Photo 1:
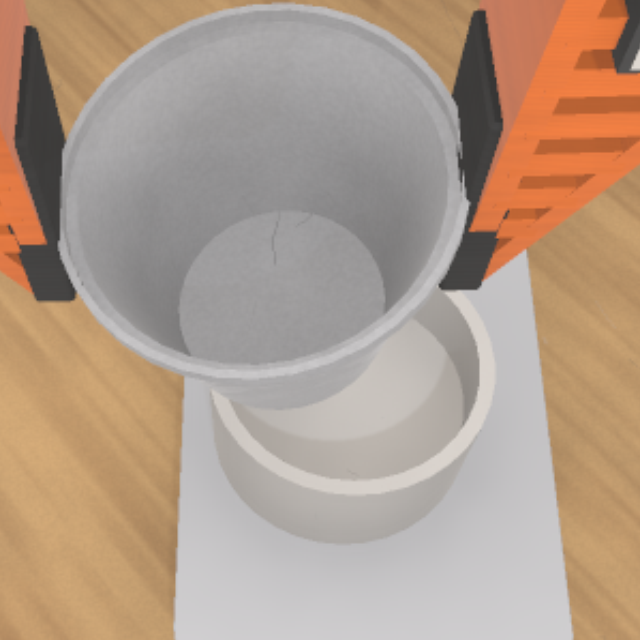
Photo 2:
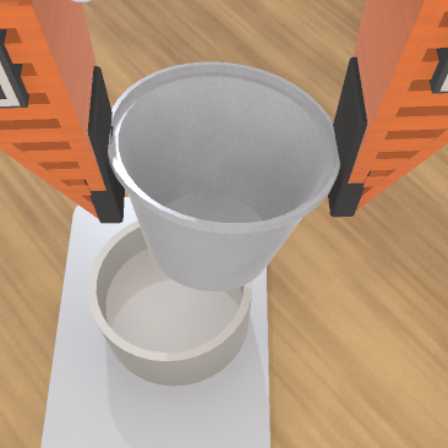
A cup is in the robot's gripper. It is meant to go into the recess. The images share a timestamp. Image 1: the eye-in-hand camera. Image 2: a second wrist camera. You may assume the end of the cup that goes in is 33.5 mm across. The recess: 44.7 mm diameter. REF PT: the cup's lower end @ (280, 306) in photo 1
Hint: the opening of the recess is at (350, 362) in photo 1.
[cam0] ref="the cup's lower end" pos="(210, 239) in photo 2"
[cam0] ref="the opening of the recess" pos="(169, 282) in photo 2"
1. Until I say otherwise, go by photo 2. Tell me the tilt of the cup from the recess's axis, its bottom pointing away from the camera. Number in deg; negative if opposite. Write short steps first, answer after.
Bottom at (210, 239)
30 mm back along its center line: (222, 151)
If it were straight, that would be at (206, 164)
The difference has a component of 12.8 px away from the camera
At about 3.72 px/mm, that's 12.8 / 3.72 = 3.4 mm
Its back end leans asin(3.4 / 30) = 7° that way, so its bottom points towards the camera
=> -7
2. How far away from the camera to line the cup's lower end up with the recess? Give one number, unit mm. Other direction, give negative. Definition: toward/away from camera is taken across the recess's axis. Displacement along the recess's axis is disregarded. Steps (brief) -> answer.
Photo 2: bottom at (210, 239), recess at (169, 282)
Photo 1: bottom at (280, 306), recess at (350, 362)
Let g be the gap along the axis, d the offset away from photo 2's camera, and s the offset to the right in photo 2
s ≈ 12.9 mm
In photo 2 it looks 9.3 mm out along the axis: 0.47 g + 0.88 d - 0.07 s = 9.3
In photo 1 it looks 6.5 mm out along the axis: 0.5 g - 0.82 d - 0.28 s = 6.5
Solving: g = 20.9 mm, d = 0.4 mm
=> -0.4
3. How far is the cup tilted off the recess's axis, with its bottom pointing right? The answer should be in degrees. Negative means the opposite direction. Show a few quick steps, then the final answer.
Bottom at (210, 239)
30 mm back along its center line: (222, 151)
If it were straight, that would be at (206, 164)
The difference has a component of 18.1 px right
At about 4.61 px/mm, that's 18.1 / 4.61 = 3.9 mm
Its back end leans asin(3.9 / 30) = 7° that way, so its bottom points left
=> -7
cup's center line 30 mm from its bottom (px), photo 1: (259, 200)
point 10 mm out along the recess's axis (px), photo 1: (356, 331)
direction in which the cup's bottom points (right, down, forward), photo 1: [0.15, 0.26, 0.96]
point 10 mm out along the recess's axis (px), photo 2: (166, 266)
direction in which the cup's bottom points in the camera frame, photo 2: [-0.08, 0.50, 0.86]
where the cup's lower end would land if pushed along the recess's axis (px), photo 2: (212, 276)
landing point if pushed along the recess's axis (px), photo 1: (277, 373)
